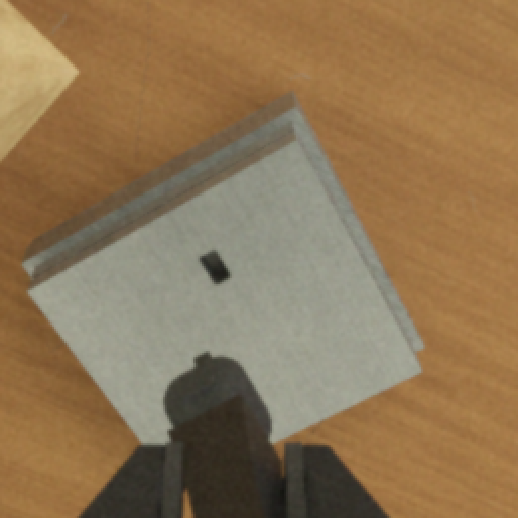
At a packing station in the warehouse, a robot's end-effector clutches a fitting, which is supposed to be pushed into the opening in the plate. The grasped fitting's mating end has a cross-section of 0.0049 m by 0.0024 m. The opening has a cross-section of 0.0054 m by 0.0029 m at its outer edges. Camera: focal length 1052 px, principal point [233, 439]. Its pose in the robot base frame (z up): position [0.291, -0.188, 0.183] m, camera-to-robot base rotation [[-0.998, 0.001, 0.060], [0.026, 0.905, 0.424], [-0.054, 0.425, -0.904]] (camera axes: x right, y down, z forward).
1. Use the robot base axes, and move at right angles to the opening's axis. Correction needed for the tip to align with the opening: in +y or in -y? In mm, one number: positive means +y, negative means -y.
-1.6
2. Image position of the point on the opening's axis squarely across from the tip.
[219, 356]
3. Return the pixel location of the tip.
[208, 366]
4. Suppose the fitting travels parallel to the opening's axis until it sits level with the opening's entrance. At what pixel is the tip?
[206, 277]
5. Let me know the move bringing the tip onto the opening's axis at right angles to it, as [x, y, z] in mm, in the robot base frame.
[-1.5, -1.6, 0.1]
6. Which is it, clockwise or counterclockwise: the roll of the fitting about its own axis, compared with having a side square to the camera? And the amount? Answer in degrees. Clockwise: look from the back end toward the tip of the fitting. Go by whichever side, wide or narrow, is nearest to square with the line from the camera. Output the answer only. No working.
counterclockwise, 18°
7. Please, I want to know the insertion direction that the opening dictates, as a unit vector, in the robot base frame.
[0.08, -0.16, -0.98]
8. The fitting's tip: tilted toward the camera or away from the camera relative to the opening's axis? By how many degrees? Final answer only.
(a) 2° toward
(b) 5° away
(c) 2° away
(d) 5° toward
c
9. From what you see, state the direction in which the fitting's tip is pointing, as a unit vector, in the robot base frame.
[0.17, -0.12, -0.98]
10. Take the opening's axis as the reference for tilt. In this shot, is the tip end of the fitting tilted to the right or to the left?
It's tilted to the left.
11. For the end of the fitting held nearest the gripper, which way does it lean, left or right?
right
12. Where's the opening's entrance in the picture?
[215, 267]
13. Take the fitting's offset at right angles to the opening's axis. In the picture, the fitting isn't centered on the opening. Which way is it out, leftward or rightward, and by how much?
Leftward, 1.5 mm
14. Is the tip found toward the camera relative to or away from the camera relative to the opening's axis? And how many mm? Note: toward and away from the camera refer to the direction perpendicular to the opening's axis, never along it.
away, 1.6 mm
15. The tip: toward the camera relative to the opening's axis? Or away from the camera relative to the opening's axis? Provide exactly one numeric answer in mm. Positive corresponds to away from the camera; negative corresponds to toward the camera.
1.6
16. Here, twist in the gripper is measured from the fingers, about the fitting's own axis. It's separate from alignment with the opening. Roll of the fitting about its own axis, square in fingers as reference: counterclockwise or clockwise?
counterclockwise
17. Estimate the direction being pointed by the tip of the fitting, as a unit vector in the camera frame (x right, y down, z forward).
[-0.12, -0.52, 0.85]
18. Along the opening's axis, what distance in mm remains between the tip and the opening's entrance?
28.8 mm
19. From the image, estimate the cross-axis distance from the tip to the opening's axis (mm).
2.2 mm
